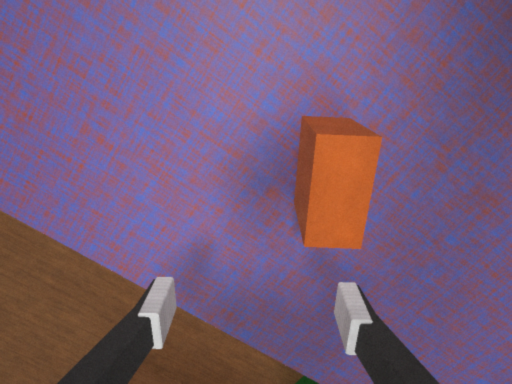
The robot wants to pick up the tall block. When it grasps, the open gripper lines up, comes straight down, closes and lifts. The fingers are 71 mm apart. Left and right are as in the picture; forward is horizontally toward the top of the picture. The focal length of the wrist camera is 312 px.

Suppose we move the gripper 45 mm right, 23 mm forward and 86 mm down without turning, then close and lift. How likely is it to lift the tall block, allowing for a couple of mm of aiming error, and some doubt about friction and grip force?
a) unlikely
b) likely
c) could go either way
b

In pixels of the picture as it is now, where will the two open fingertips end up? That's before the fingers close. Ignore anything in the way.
(271, 180) and (378, 183)

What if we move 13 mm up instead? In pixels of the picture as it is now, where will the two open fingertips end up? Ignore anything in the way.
(166, 315) and (343, 320)

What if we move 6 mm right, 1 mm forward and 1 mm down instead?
(189, 289) and (349, 294)
